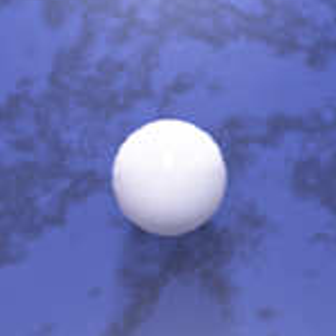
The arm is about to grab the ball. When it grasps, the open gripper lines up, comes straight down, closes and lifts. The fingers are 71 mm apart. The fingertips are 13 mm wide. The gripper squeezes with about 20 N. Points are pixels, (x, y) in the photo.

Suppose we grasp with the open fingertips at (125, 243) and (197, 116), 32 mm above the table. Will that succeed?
Yes.
